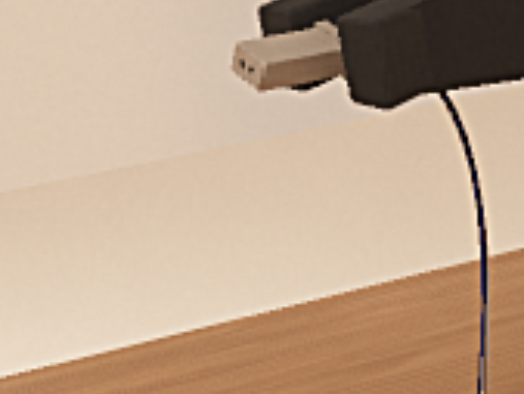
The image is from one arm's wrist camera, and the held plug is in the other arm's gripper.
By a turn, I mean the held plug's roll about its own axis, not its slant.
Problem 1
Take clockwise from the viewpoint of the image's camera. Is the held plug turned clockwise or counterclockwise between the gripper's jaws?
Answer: Clockwise

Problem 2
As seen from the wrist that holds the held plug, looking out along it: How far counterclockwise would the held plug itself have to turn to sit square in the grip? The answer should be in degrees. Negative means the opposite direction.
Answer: -19.3

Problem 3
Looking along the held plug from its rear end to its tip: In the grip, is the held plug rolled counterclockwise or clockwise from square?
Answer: Counterclockwise
